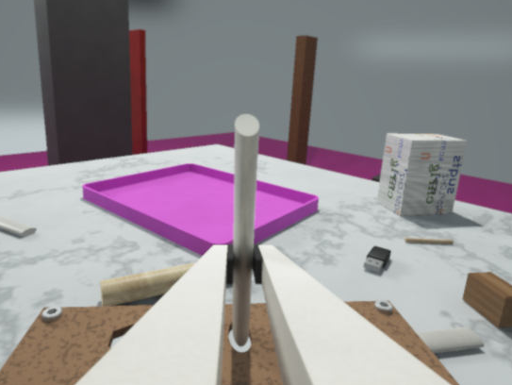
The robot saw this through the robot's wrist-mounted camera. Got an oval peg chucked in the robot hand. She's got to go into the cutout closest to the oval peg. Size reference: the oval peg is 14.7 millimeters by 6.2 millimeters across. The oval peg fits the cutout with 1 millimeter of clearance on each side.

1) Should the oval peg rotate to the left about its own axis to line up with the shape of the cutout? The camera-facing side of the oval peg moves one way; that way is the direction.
No
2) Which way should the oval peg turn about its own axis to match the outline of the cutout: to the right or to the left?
Right
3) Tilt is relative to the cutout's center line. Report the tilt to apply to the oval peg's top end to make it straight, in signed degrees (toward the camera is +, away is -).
-15°
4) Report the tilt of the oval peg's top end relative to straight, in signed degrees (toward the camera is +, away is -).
+15°
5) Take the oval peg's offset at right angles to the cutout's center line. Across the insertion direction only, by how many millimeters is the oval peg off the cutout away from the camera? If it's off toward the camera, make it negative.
+1 mm
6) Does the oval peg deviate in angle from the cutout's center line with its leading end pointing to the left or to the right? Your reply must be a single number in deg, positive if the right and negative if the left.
1
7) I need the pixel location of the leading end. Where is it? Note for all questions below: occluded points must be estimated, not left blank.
[240, 328]
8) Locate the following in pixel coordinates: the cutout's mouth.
[239, 334]
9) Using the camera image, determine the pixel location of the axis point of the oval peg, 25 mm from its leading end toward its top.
[242, 278]
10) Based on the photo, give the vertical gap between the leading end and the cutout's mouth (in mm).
2
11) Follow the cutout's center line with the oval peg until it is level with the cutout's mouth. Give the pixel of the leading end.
[240, 333]
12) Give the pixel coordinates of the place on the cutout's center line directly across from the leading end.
[240, 330]
